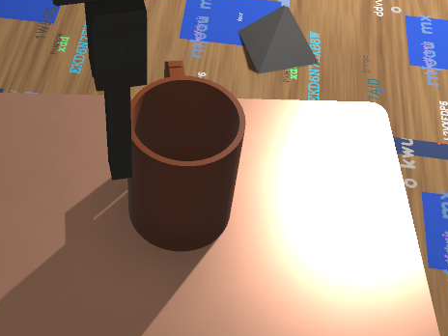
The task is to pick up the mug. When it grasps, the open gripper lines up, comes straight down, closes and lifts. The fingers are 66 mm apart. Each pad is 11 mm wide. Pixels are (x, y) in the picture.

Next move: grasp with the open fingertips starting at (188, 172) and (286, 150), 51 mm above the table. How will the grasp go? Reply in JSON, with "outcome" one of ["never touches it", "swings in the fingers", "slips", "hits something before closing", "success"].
{"outcome": "success"}
